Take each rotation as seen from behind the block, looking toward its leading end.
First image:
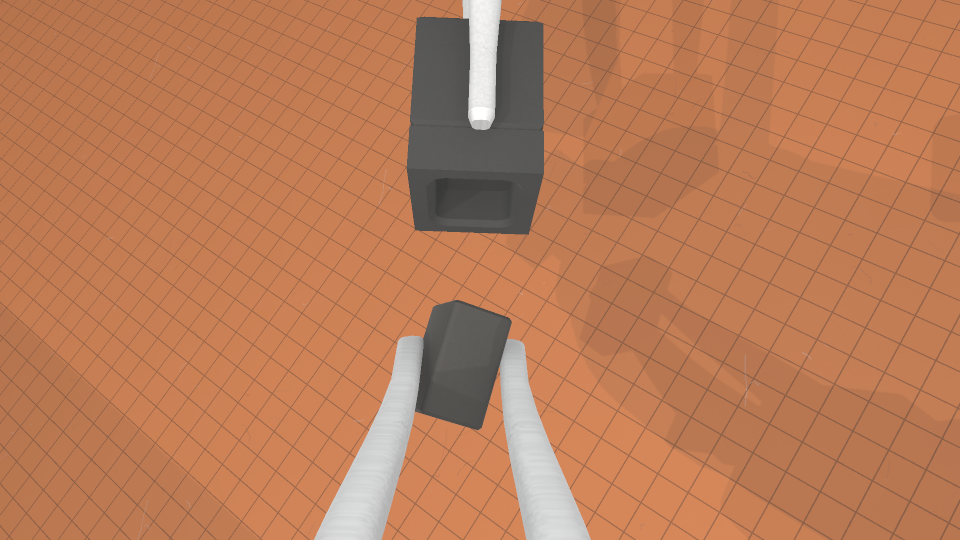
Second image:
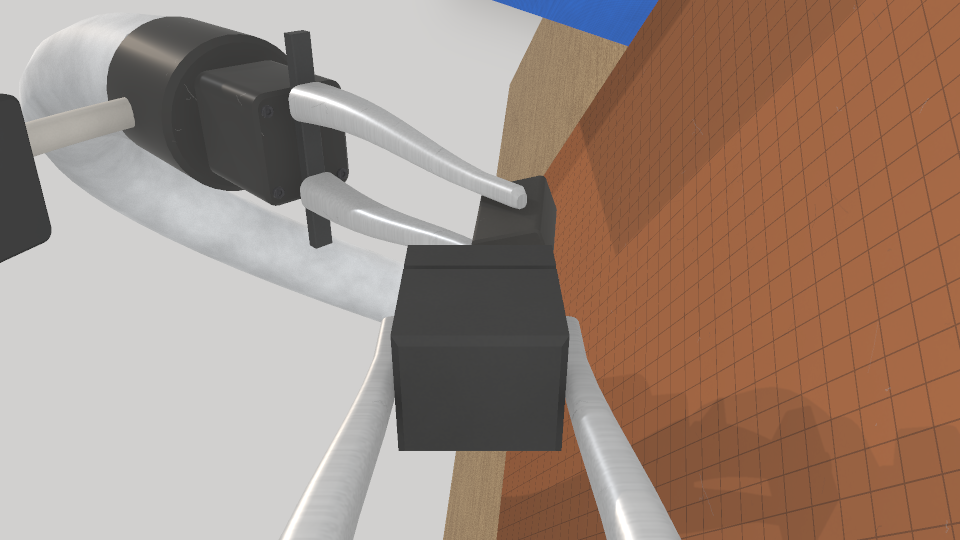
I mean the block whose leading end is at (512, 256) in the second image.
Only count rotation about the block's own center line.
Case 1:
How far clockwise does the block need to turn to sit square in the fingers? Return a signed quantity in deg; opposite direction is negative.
-18
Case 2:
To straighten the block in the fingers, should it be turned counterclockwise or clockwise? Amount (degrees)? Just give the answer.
Counterclockwise, 18 degrees
